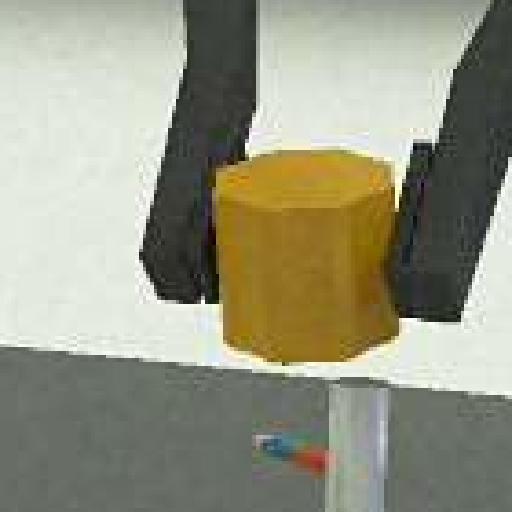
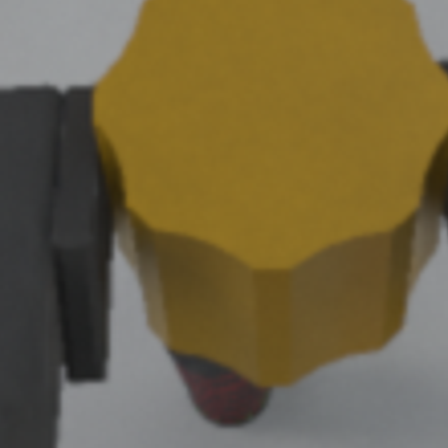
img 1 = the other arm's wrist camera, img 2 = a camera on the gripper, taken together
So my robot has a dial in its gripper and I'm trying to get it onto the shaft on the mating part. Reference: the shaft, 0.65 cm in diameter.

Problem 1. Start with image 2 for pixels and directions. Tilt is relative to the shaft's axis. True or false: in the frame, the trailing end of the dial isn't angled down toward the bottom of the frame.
True
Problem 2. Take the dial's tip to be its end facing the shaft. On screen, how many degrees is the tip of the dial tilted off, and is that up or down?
15°, down
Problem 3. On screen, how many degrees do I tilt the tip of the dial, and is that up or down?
15°, up
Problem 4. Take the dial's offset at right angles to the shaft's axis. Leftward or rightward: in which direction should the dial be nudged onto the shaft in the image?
Leftward
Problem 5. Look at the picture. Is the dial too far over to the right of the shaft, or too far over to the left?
right
